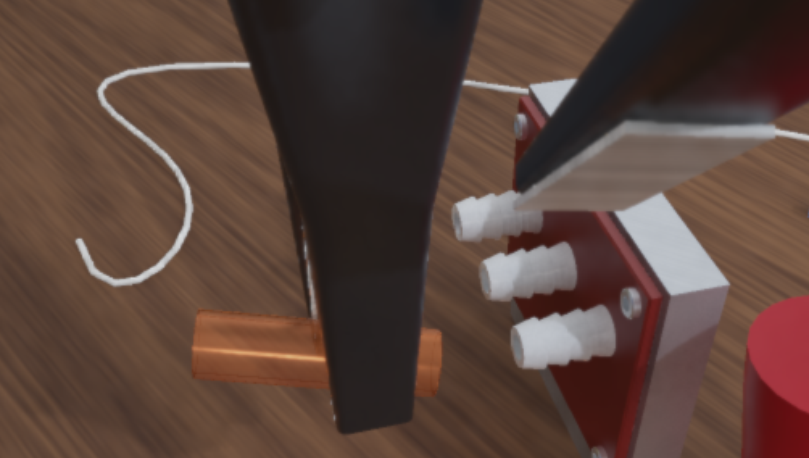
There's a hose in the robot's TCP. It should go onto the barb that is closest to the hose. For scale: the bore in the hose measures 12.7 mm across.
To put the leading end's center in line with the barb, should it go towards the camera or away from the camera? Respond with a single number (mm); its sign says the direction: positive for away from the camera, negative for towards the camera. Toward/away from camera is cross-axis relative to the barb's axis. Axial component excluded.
0.0
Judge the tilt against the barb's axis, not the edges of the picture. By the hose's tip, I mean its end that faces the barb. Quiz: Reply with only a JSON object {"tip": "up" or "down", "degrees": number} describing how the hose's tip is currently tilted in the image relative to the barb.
{"tip": "down", "degrees": 15}
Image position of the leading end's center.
(436, 363)
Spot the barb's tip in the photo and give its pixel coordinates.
(517, 347)
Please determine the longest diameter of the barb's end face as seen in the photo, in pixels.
41 px
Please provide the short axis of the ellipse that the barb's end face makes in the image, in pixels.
11 px
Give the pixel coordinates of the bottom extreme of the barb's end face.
(521, 367)
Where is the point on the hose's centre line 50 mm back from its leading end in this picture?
(210, 345)
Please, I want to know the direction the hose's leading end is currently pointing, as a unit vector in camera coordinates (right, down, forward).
[0.99, 0.08, 0.14]
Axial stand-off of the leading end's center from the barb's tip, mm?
19.3 mm
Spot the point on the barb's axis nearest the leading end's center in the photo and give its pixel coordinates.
(436, 363)
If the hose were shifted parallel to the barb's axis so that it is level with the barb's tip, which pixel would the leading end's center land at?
(517, 347)
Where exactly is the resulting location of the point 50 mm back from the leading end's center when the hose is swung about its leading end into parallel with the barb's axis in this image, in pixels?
(213, 406)
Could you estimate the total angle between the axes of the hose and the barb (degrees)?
15°
